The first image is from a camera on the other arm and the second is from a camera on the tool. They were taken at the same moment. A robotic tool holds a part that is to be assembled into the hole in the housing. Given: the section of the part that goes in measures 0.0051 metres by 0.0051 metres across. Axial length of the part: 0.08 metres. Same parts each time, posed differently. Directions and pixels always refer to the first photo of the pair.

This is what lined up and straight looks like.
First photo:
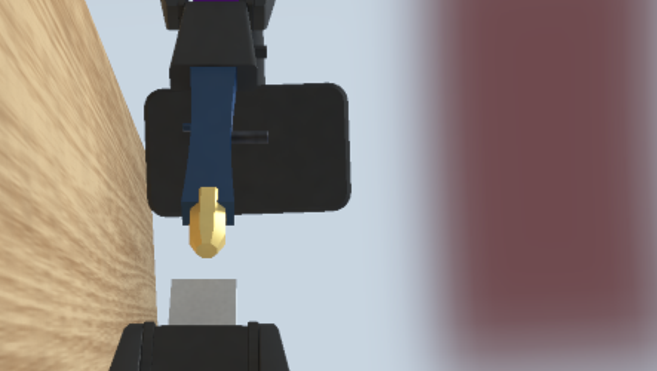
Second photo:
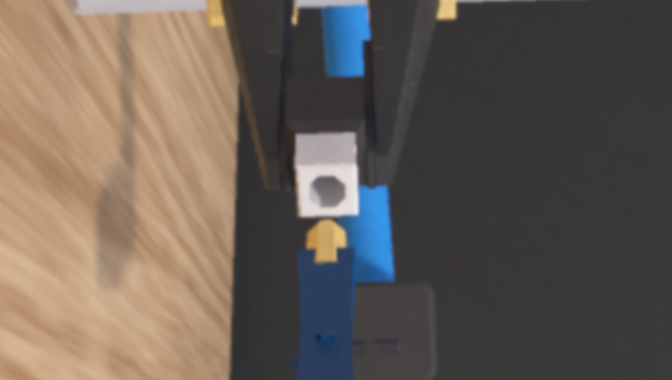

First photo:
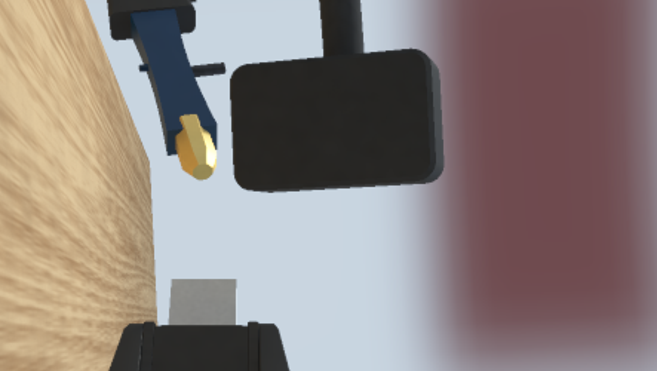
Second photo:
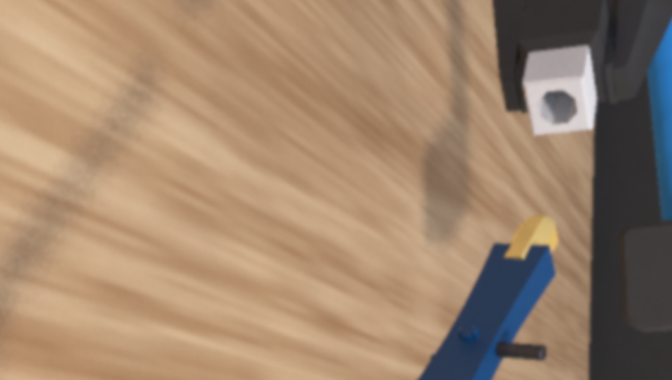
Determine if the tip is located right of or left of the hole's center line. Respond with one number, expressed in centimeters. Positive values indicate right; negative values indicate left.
-0.1
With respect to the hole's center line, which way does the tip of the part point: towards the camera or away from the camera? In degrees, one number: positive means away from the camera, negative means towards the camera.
-2
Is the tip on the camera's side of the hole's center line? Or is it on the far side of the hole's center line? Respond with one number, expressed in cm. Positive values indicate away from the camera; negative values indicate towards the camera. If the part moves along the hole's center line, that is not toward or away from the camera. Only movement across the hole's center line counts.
-0.5
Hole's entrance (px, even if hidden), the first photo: (204,299)
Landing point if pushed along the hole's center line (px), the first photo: (198,270)

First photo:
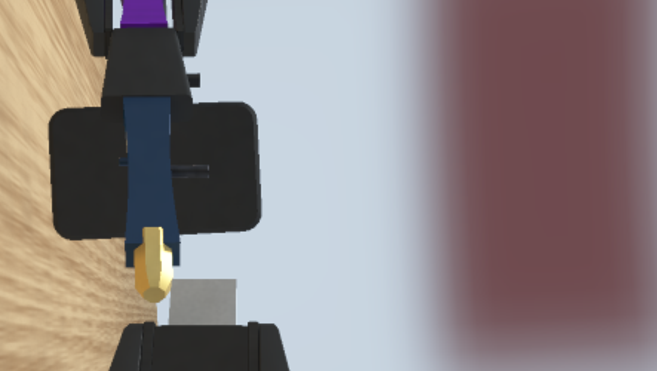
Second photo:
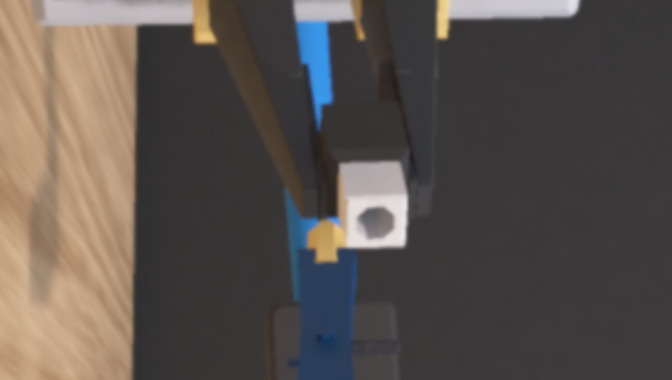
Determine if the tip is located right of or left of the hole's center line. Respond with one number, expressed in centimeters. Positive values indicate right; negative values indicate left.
-0.7
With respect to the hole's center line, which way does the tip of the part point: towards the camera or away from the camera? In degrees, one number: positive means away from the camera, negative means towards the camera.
-1
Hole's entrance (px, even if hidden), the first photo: (204,299)
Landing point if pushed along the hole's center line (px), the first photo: (154,296)

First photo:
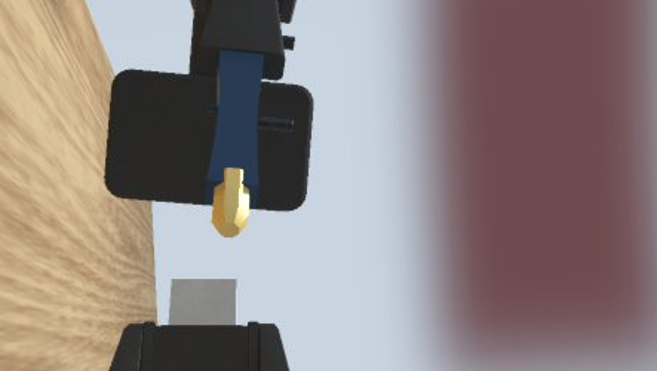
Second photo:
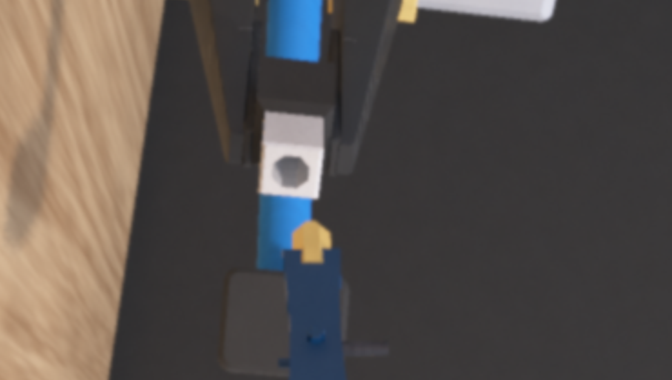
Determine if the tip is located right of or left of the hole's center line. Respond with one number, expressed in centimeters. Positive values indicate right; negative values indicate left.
0.3
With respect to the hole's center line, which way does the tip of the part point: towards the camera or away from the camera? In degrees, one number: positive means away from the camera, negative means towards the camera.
0
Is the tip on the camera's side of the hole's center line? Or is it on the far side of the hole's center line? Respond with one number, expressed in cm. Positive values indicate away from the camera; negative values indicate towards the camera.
-0.1
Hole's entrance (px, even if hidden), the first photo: (204,299)
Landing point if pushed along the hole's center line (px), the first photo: (227,293)
